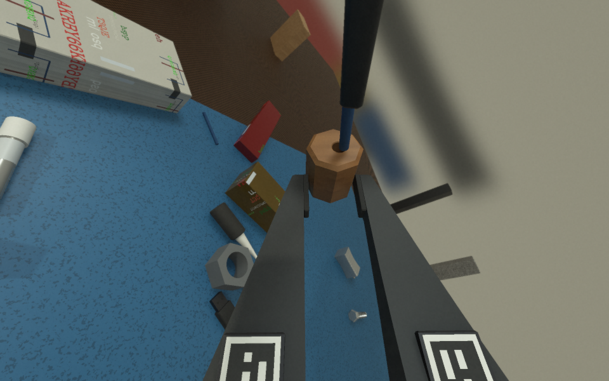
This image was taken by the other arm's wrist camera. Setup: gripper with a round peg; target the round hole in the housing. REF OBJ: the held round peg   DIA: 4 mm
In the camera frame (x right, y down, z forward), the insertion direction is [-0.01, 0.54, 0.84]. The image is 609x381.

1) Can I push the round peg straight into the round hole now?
No. Tilt the round peg's rear end 4 degrees right and 8 degrees away from the camera, pivoting on its tip. Move the round peg 2 mm left and 1 mm away from the camera. Then push it straight in.

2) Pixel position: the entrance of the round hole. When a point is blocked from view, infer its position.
(339, 146)

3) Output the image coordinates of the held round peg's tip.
(343, 147)

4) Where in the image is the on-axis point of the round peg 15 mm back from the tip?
(346, 120)

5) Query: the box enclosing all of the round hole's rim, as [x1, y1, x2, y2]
[332, 141, 346, 152]

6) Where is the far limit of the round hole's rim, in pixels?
(340, 142)

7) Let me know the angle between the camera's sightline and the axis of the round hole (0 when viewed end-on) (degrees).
45 degrees

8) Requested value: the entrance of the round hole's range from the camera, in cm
9.3 cm

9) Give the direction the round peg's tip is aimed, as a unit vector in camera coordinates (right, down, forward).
[0.09, 0.43, 0.90]

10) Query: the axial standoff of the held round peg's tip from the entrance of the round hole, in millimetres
1 mm

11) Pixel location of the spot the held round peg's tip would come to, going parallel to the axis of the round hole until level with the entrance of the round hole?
(343, 149)

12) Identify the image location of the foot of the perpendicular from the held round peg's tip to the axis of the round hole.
(339, 144)

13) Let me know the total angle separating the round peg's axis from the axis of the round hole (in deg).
9 degrees
